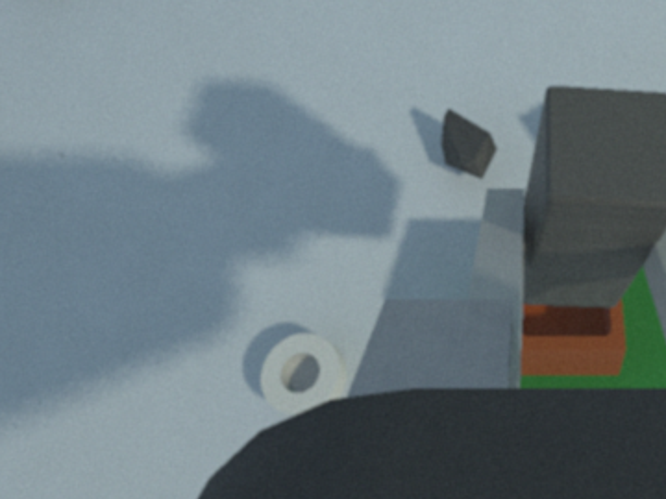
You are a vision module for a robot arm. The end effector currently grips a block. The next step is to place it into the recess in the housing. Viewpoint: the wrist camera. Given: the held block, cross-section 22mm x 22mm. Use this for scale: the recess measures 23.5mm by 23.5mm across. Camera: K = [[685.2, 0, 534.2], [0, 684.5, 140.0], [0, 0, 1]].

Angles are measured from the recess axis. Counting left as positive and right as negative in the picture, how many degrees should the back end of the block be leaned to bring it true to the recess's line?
6°

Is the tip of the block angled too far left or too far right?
Too far left

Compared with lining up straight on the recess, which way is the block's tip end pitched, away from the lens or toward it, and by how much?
Away from the lens, 7°

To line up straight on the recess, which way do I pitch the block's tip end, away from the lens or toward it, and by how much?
Toward the lens, 7°

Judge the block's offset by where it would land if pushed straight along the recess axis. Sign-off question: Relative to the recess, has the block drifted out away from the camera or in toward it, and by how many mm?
In toward the camera, 4.7 mm

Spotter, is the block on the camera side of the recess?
Yes
